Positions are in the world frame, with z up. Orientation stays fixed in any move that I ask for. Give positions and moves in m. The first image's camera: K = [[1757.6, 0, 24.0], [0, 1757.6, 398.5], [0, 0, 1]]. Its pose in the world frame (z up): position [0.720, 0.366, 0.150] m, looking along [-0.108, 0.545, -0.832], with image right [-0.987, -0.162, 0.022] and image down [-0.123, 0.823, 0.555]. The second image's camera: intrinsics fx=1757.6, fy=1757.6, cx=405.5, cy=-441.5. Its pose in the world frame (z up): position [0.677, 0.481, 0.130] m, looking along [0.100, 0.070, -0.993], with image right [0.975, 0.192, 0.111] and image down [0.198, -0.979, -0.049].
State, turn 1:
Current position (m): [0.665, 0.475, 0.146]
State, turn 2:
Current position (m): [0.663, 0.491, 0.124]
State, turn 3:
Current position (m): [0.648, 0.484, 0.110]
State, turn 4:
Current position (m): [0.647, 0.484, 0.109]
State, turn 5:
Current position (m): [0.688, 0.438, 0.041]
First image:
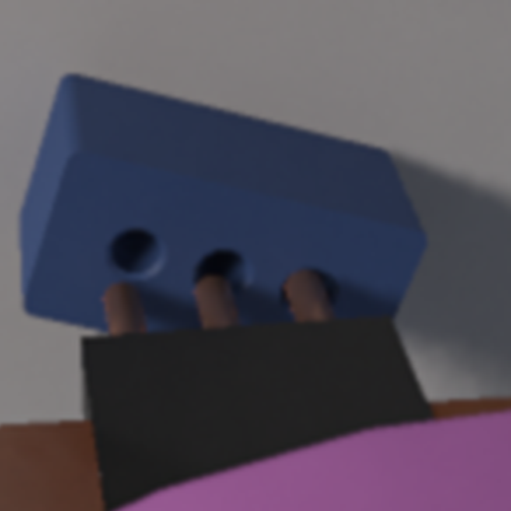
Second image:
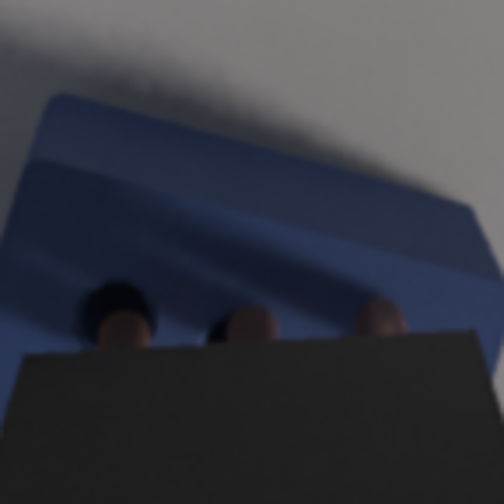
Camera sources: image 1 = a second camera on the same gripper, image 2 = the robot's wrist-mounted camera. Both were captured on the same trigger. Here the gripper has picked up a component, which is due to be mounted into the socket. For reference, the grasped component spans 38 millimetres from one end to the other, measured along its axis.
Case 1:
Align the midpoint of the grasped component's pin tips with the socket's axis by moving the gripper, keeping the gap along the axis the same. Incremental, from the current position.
[-0.001, -0.002, 0.000]
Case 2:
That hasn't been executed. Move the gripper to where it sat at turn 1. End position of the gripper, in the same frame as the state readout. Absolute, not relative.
[0.665, 0.475, 0.146]
